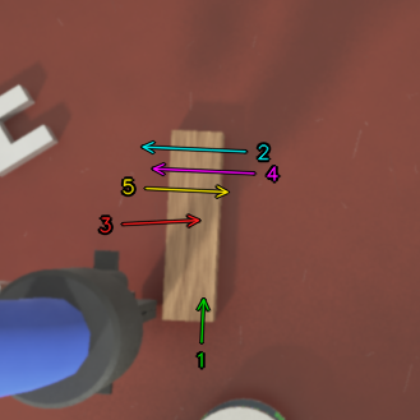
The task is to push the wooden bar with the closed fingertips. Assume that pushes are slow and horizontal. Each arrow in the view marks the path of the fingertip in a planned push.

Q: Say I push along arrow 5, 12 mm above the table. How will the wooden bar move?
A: It slides, and turns clockwise by about 35° (seen from above).
